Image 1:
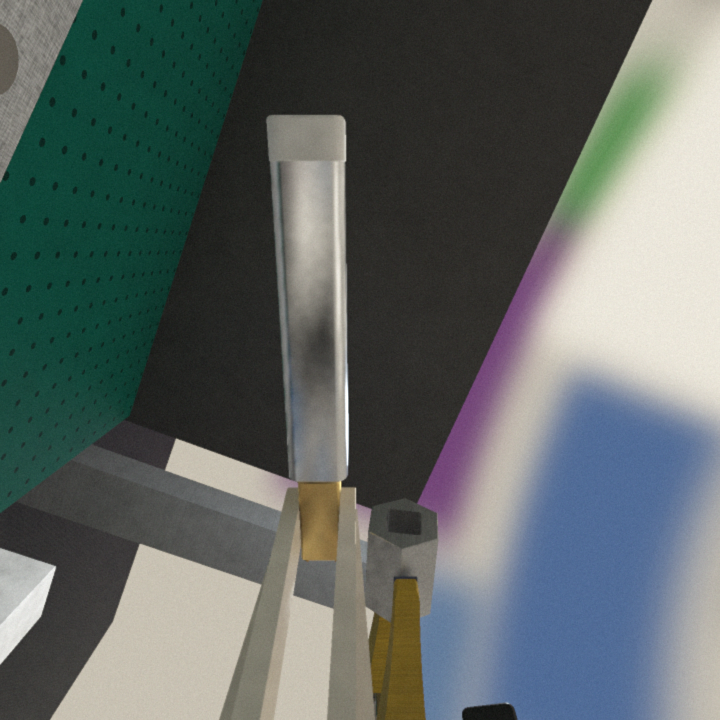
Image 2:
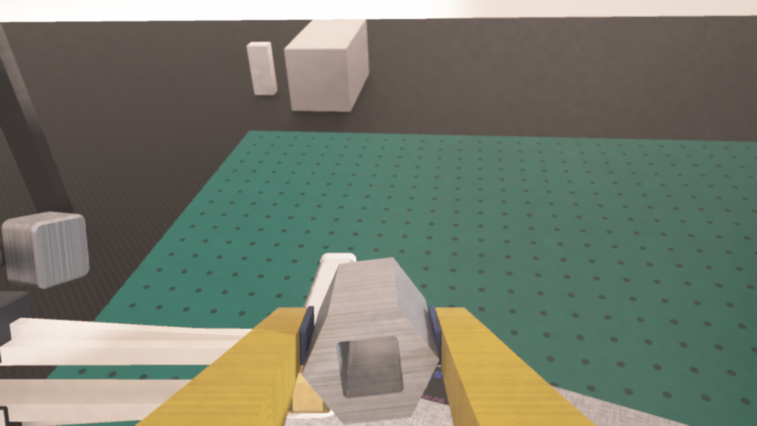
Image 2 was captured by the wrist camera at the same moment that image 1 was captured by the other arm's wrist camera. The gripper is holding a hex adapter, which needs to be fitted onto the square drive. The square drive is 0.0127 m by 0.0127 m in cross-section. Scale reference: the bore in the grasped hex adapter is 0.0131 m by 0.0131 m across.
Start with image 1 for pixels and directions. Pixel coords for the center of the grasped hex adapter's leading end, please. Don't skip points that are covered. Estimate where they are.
[403, 521]
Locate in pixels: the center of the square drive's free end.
[322, 550]
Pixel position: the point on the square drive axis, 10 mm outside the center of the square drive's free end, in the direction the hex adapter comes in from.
[323, 573]
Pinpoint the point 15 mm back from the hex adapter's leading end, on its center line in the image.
[401, 553]
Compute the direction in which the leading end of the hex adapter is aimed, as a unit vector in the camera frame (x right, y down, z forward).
[0.03, -0.93, -0.37]
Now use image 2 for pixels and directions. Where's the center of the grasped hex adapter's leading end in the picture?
[371, 304]
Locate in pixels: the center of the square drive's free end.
[307, 396]
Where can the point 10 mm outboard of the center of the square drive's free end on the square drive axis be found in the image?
[302, 415]
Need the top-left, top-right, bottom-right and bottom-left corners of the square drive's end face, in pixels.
[288, 379], [325, 379], [325, 413], [289, 413]
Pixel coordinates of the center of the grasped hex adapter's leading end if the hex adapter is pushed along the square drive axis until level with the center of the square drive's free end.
[371, 300]
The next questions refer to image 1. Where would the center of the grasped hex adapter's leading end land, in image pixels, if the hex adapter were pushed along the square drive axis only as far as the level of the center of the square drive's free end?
[404, 514]
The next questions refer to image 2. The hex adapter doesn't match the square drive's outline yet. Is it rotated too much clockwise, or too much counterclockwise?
It's rotated too much counterclockwise.
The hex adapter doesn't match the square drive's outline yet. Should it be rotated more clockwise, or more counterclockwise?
It should be rotated more clockwise.
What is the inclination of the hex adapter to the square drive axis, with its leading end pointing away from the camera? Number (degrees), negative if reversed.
-1.8
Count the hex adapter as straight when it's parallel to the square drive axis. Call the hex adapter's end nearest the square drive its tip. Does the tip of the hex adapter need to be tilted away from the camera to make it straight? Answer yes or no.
yes
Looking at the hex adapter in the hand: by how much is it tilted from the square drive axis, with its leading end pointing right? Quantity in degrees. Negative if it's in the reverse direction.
-0.4
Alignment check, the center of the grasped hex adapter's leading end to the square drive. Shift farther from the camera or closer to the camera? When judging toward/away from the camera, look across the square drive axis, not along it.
farther
